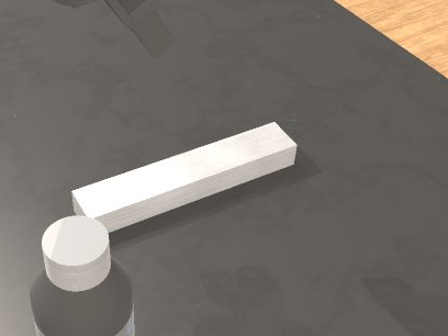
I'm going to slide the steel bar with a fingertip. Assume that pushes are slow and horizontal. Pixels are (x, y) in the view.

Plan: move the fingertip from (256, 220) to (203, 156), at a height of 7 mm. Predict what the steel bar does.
It slides, and turns counterclockwise by about 30° (seen from above).
